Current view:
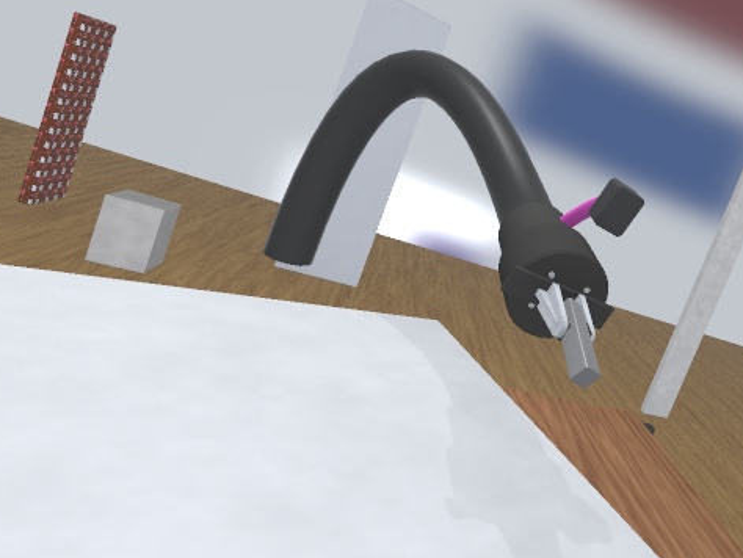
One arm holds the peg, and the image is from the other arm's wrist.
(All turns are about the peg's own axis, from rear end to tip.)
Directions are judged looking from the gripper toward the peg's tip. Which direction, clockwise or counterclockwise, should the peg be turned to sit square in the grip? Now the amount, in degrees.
clockwise, 16°
